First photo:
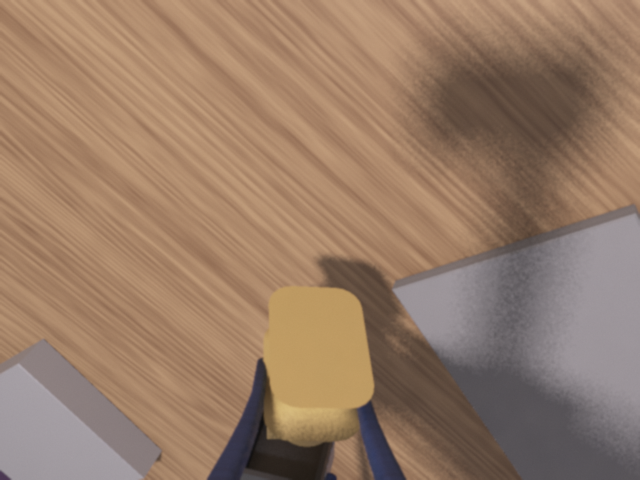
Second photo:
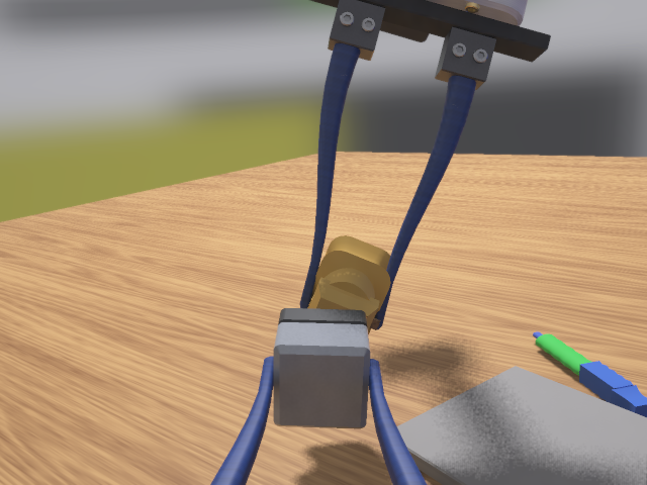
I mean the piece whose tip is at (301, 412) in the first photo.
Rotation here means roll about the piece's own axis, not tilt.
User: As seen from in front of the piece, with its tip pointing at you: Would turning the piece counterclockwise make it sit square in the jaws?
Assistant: yes
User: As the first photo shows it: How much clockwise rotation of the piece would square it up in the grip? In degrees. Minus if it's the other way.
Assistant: 5
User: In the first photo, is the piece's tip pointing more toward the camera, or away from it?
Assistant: away
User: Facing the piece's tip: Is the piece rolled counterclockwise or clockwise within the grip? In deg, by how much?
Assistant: clockwise, 5°
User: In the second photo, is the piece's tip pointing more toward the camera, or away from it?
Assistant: toward
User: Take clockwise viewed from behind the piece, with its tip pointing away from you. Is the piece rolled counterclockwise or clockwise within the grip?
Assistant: counterclockwise
